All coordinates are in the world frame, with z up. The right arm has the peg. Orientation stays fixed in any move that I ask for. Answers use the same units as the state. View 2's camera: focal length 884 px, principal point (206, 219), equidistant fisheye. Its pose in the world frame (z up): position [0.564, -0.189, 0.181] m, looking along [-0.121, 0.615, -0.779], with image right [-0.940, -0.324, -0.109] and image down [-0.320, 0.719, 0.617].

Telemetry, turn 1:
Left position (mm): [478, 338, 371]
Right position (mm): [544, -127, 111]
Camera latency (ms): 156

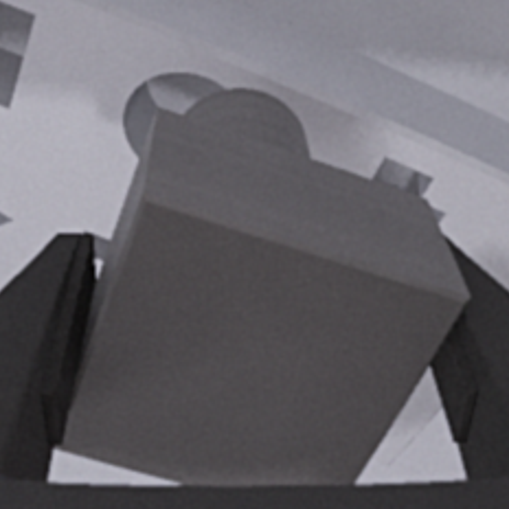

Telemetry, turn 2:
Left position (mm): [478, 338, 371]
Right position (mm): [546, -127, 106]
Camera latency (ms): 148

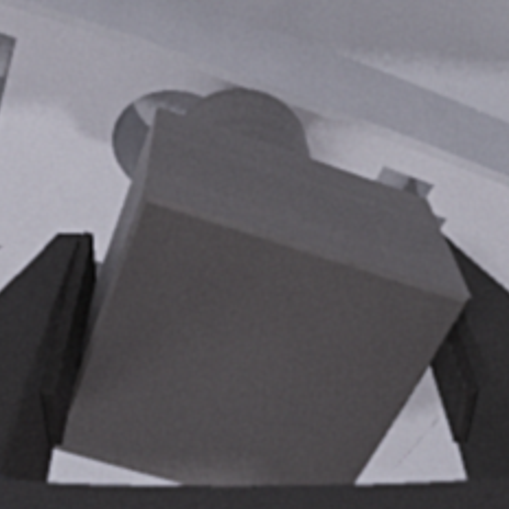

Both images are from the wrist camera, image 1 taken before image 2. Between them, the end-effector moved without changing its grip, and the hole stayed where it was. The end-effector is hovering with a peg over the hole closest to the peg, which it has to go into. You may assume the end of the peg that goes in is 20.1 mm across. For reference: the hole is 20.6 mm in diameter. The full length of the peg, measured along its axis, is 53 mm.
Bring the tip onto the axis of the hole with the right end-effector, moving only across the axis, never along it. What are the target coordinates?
[554, -120, 106]

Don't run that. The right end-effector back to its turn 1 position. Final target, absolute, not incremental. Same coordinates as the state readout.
[544, -127, 111]
